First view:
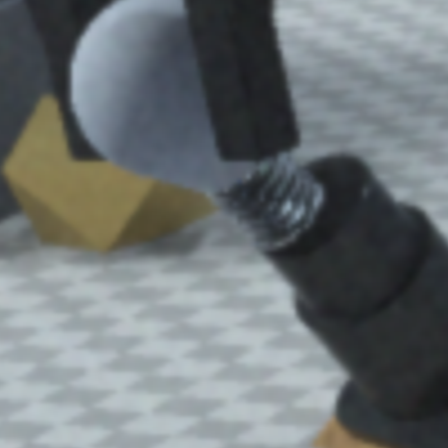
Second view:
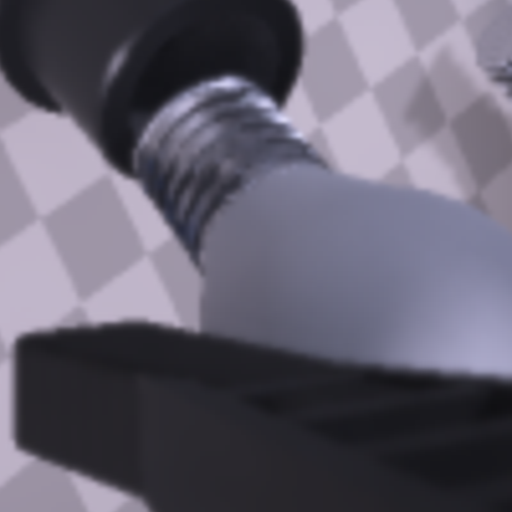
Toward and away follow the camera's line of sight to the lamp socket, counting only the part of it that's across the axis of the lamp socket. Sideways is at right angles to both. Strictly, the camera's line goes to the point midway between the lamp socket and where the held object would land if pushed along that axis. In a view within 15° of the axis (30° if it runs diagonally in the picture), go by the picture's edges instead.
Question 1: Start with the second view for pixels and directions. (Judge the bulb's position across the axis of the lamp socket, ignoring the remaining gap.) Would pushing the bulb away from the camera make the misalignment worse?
Yes

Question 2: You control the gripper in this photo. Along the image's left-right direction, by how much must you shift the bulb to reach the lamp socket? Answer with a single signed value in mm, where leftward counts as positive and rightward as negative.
-2.8 mm

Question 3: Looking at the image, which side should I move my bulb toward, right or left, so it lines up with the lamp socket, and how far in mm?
Right, 2.8 mm

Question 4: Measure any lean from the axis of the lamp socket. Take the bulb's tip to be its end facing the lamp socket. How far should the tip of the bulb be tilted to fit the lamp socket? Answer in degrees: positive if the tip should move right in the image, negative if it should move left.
-3.5°

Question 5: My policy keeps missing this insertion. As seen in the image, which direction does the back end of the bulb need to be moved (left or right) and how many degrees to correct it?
Right, 3.5 degrees

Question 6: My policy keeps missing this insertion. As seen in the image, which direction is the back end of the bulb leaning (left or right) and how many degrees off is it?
Left, 3.5 degrees

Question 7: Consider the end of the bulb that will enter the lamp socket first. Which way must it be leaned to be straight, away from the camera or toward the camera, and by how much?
Toward the camera, 4.2°

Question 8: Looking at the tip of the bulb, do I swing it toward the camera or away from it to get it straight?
Toward

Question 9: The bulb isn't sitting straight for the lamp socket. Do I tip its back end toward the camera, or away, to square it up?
Away
